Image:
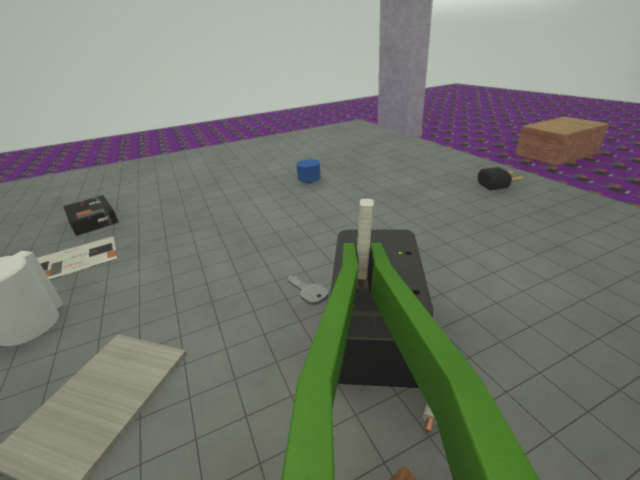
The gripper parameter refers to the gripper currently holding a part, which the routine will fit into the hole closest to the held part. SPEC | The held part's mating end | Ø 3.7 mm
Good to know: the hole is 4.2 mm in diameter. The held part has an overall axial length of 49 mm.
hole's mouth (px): (354, 291)
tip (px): (360, 284)
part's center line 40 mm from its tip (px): (365, 218)
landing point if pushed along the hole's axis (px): (360, 289)
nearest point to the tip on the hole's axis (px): (354, 286)
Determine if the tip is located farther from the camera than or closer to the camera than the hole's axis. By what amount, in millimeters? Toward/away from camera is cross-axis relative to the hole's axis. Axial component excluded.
farther, 1.5 mm
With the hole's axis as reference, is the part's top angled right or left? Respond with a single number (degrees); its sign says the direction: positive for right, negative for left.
4
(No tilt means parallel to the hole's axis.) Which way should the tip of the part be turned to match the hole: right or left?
Right
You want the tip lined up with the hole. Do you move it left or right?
left
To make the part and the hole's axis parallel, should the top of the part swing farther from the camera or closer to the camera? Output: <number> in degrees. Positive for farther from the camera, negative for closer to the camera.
1
